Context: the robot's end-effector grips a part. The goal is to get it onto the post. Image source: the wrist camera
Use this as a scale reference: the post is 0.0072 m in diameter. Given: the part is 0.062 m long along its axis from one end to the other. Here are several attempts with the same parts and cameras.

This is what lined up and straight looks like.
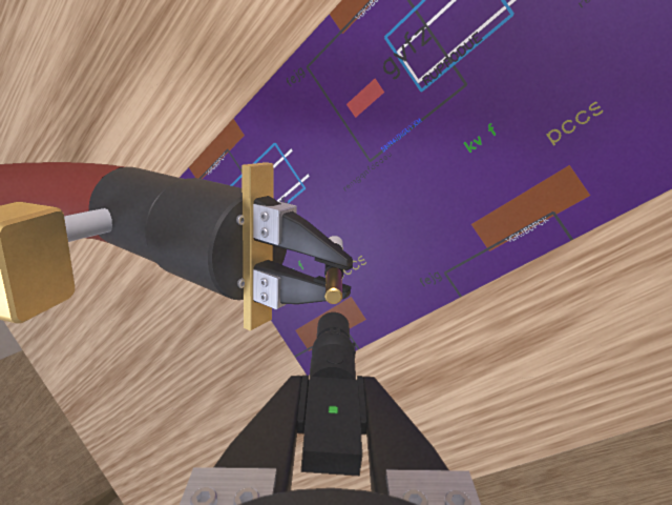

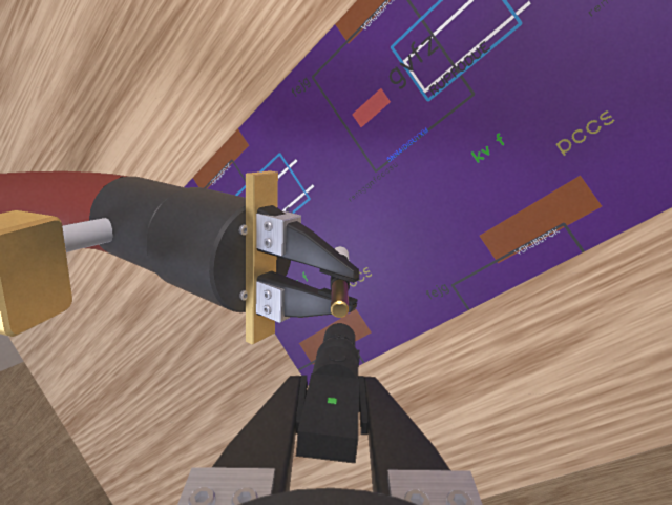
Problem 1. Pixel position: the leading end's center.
[339, 337]

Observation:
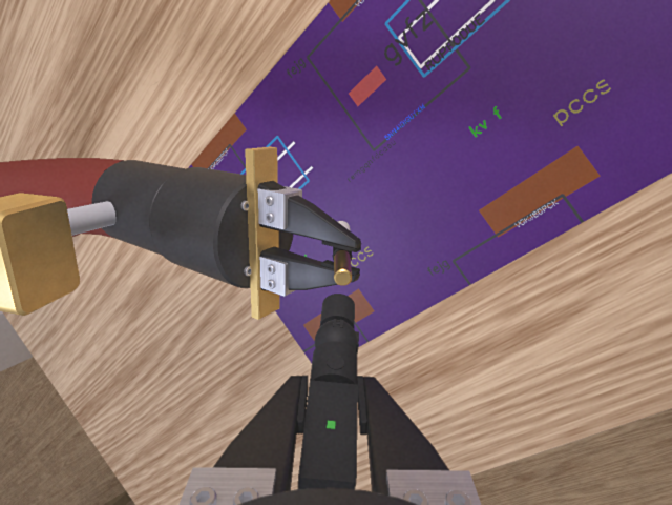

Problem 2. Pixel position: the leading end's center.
[338, 305]

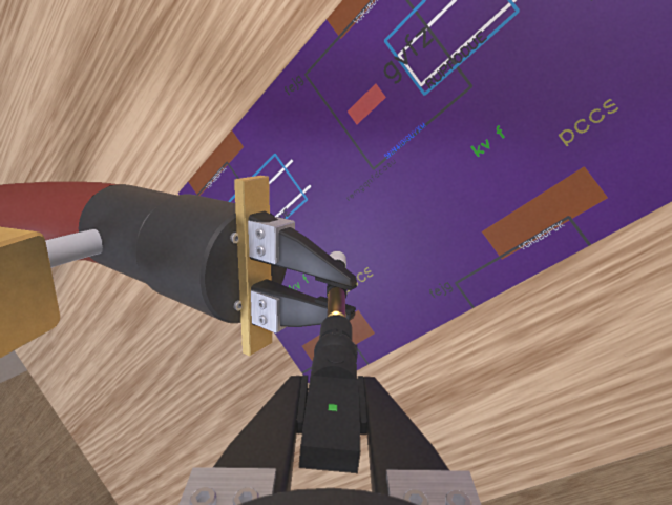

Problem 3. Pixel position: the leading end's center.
[336, 328]

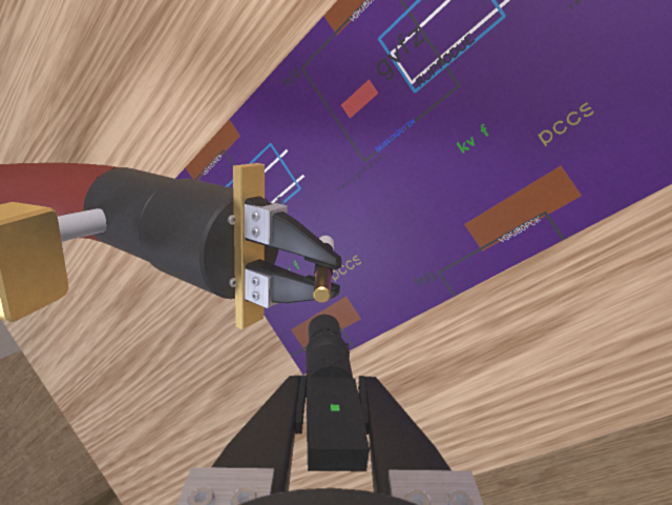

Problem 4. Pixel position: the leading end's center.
[323, 328]

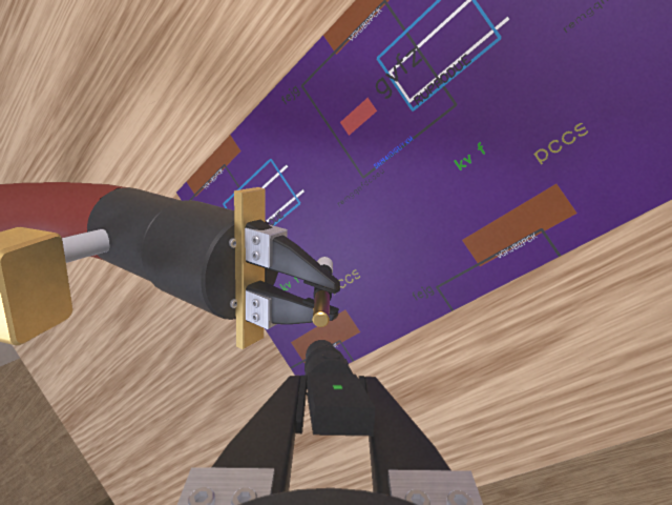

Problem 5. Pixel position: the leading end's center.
[321, 355]

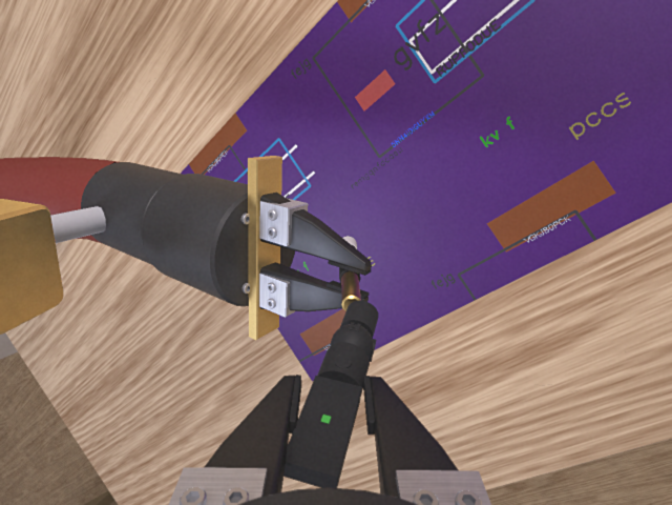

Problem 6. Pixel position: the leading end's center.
[362, 313]

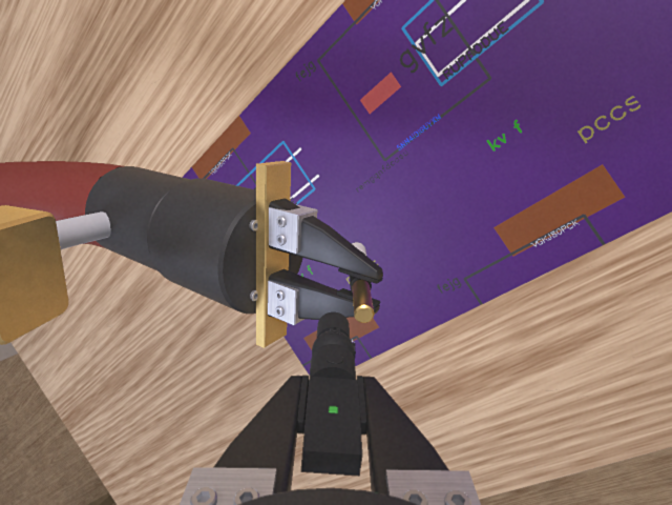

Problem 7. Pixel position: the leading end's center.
[333, 325]
